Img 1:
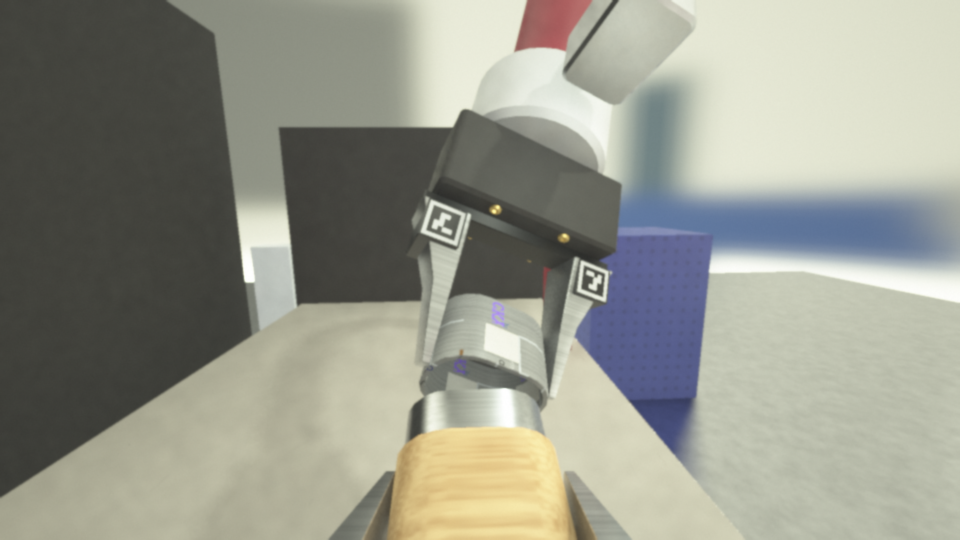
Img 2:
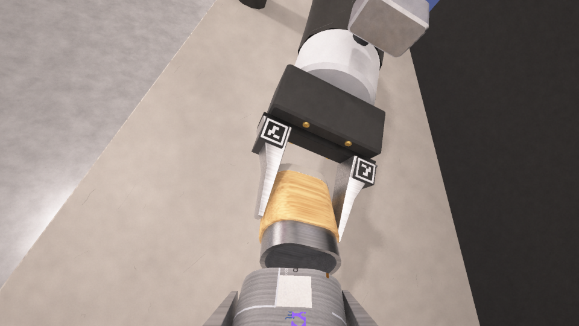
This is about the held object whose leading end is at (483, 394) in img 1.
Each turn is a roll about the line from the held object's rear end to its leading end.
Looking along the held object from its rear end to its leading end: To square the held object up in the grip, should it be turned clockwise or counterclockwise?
Clockwise
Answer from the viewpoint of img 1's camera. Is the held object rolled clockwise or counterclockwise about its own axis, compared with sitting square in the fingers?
Clockwise
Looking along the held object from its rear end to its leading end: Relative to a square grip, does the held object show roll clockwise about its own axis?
No
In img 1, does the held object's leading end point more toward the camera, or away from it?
Toward
